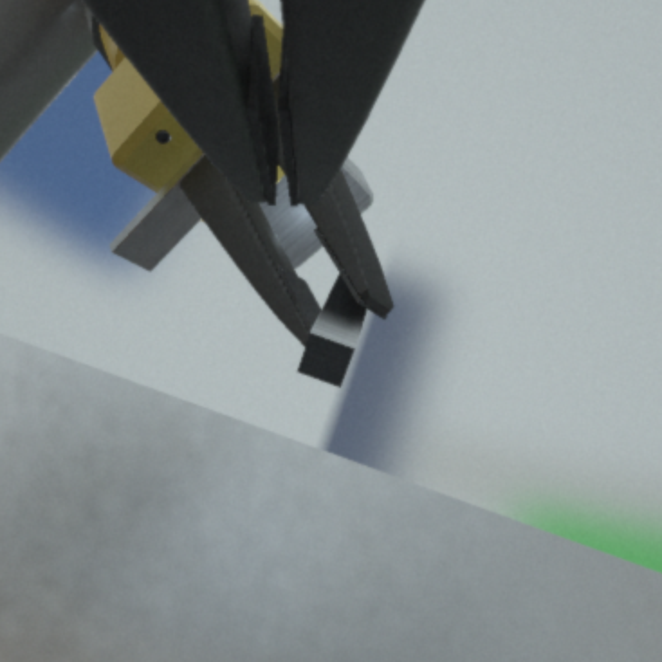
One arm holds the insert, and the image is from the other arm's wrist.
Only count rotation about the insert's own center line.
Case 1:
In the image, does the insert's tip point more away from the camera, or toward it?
Toward

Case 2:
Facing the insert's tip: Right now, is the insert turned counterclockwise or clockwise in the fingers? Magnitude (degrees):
Counterclockwise, 27 degrees
